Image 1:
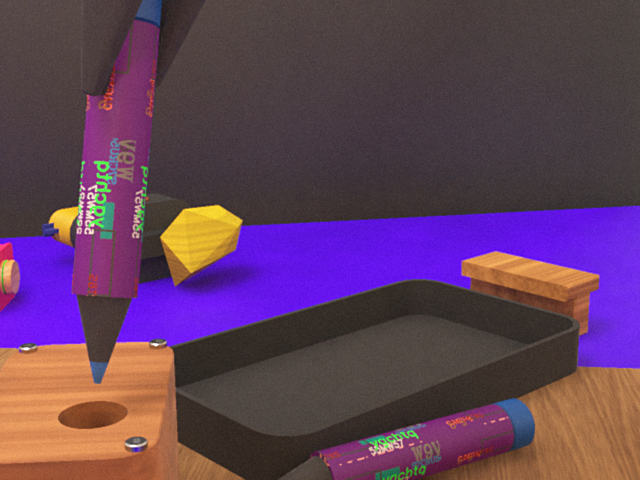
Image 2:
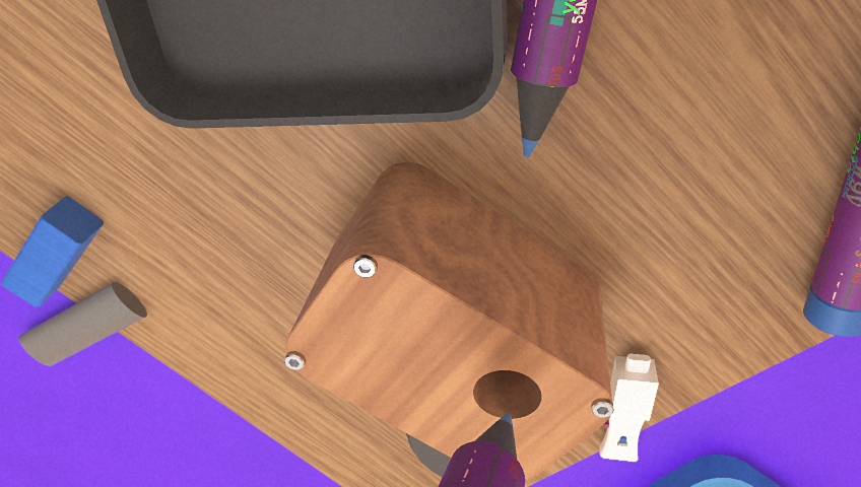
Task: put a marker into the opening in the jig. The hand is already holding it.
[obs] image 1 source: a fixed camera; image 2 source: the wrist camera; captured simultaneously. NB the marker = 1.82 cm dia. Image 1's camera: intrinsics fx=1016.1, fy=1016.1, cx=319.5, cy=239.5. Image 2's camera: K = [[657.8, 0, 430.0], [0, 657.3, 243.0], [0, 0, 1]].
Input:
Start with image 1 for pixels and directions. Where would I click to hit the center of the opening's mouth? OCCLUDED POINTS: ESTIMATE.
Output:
(93, 414)

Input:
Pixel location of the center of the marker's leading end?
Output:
(97, 383)

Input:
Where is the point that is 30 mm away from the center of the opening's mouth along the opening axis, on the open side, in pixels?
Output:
(86, 312)

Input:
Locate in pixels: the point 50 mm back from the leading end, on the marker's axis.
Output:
(112, 204)

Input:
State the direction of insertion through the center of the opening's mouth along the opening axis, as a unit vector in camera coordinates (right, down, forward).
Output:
[0.01, 0.97, 0.24]

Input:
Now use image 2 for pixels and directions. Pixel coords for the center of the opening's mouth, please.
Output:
(507, 395)

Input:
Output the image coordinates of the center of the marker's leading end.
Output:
(507, 416)

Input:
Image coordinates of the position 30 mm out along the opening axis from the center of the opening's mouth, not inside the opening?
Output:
(500, 485)

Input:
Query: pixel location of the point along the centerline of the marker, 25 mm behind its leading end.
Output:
(486, 475)

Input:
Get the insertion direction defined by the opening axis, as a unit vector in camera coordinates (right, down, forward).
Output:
[0.15, -0.55, 0.82]

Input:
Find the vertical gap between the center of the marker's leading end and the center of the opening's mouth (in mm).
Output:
9.1 mm

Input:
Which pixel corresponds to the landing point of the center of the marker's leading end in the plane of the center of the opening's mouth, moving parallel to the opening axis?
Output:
(509, 391)

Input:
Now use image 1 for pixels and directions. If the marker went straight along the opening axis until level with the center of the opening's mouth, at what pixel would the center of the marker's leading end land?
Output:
(99, 413)

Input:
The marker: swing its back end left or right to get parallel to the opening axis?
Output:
left

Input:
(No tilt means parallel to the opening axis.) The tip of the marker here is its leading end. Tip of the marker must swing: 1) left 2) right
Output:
2

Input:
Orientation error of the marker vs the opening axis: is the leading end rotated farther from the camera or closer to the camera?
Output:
closer

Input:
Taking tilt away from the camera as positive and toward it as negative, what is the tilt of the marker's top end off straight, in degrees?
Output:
+14°
